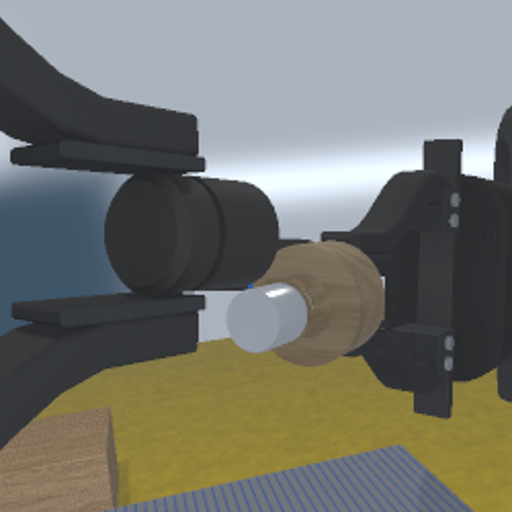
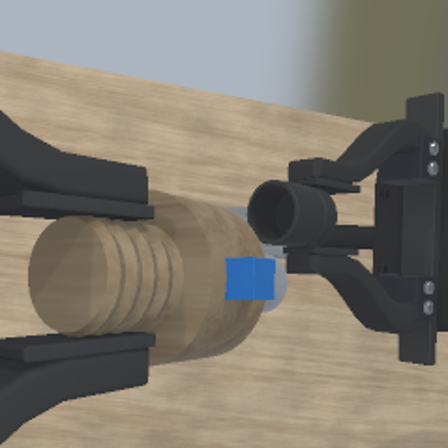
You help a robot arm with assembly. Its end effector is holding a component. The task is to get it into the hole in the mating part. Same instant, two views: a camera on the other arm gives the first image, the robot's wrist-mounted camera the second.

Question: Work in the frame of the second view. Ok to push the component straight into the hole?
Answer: No. Tilt the component's tail end 2.6 deg toward the bottom of the picture and 7.2 deg away from the viewer, pivoting on its tip. Move the component 0.0198 m toward the top of the picture and 0.0165 m away from the viewer. Then slide it straight in.
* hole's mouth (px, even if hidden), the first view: x=238, y=233
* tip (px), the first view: x=252, y=321
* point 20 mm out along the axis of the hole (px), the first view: x=298, y=233
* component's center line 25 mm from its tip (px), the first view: x=300, y=306
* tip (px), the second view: x=262, y=283
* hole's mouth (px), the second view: x=271, y=212
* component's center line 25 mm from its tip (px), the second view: x=205, y=280
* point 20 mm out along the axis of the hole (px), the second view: x=227, y=206
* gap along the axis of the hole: 0.0233 m
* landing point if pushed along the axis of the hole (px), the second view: x=312, y=282
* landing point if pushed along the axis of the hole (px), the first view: x=179, y=335

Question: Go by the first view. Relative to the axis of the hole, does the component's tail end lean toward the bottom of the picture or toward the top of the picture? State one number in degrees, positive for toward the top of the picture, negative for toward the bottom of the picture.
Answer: 3.1

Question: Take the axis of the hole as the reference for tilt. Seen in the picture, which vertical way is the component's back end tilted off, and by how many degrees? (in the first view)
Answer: Up, 3.1°
